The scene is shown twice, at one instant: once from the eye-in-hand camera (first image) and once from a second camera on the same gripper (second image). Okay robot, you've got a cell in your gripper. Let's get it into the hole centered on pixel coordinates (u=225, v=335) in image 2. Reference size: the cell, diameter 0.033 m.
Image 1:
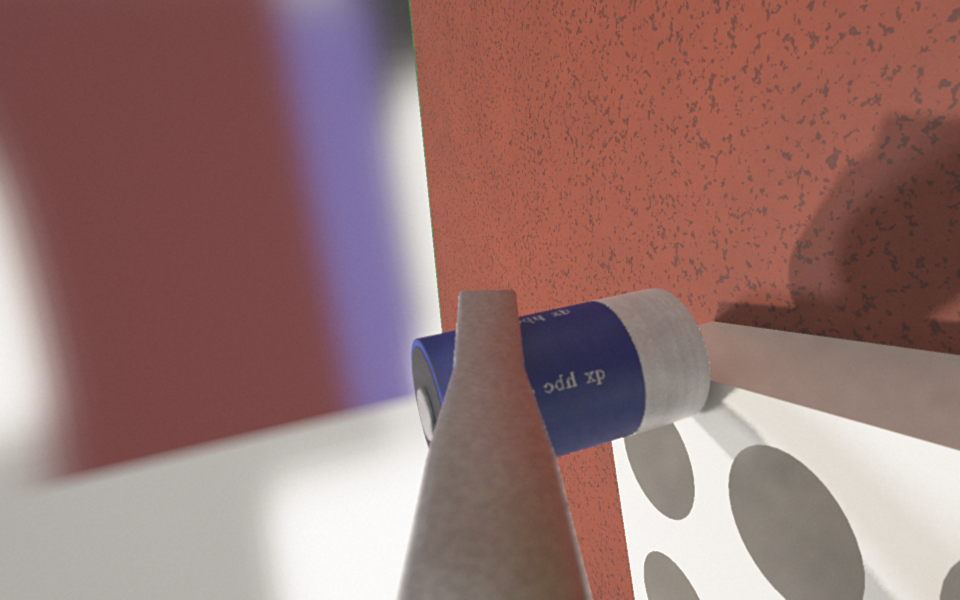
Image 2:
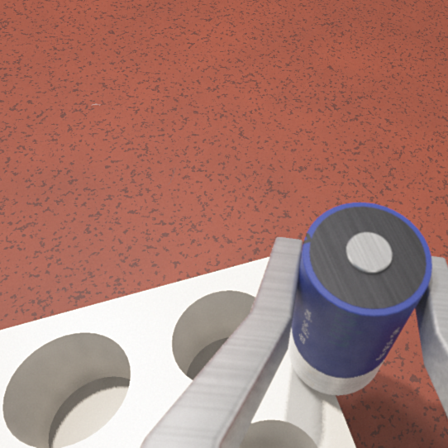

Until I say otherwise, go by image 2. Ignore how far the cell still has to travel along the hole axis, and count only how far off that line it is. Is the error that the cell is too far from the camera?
No
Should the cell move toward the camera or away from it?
away
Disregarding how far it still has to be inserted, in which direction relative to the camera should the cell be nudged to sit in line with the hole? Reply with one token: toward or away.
away
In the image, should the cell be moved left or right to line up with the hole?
Left
